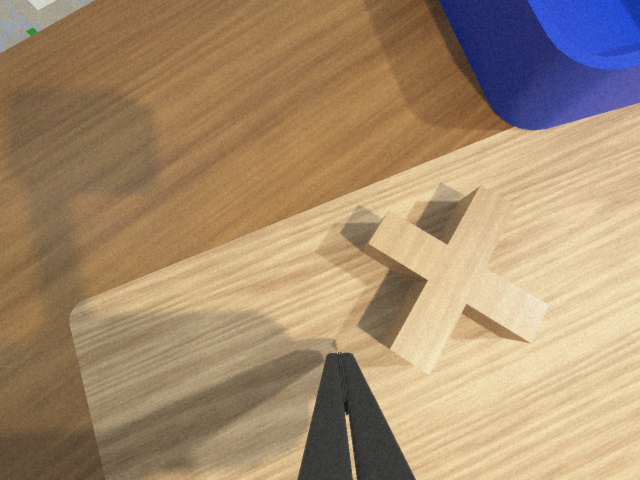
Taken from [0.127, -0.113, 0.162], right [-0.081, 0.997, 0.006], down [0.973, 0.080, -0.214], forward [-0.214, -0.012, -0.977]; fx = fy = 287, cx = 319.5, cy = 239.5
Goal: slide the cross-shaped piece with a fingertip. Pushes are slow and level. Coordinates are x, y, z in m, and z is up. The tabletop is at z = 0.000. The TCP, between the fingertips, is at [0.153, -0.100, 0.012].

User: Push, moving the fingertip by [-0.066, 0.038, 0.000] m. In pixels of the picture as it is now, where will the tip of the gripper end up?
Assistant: [418, 233]

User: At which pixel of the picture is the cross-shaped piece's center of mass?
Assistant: [446, 275]

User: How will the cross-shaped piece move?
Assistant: It slides, and turns clockwise by about 30° (seen from above).
